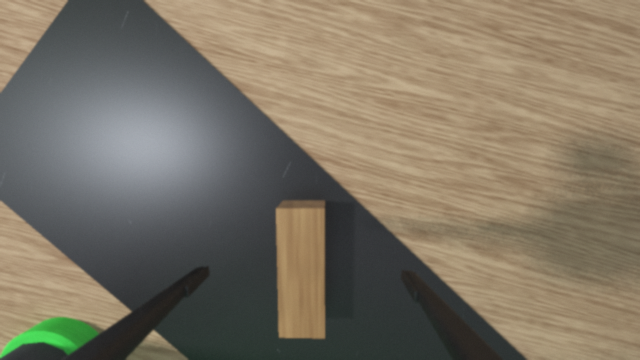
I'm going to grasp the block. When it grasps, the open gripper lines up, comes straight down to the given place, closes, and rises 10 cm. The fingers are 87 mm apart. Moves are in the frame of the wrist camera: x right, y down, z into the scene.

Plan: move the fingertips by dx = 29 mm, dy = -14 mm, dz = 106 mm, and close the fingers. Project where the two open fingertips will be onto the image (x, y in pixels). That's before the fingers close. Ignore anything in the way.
(295, 211) and (395, 212)

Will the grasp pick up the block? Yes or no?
No

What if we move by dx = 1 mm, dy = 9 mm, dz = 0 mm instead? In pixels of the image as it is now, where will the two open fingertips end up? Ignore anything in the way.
(210, 289) and (402, 293)

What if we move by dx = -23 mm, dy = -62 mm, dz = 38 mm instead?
(199, 146) and (342, 147)

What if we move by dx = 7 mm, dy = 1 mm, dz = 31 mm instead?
(244, 252) and (395, 255)

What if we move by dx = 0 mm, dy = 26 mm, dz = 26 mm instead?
(229, 299) and (385, 303)

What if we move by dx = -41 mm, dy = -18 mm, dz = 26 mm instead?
(156, 221) and (311, 224)

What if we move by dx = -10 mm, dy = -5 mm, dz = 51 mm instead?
(228, 235) and (361, 237)

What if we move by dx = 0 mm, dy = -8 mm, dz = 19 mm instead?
(224, 242) and (389, 245)

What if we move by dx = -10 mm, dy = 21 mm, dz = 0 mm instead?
(186, 317) and (377, 321)
